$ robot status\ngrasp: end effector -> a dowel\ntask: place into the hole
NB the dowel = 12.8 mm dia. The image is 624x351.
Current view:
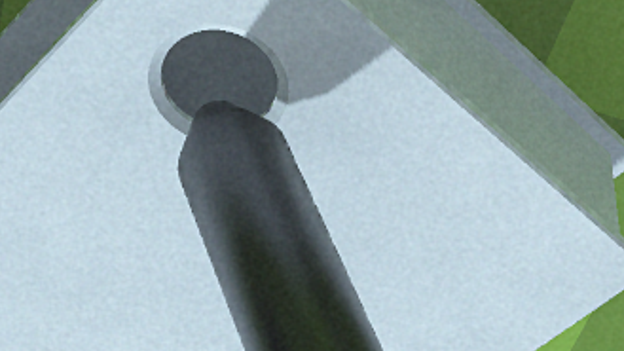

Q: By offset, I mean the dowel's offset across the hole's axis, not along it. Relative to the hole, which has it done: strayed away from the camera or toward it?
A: away
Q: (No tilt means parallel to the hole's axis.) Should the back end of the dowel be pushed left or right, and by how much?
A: Left, 19.8°
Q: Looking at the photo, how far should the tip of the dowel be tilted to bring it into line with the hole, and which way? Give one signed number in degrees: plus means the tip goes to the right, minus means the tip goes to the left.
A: 19.8°
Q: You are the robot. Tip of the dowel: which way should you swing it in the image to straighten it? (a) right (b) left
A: a
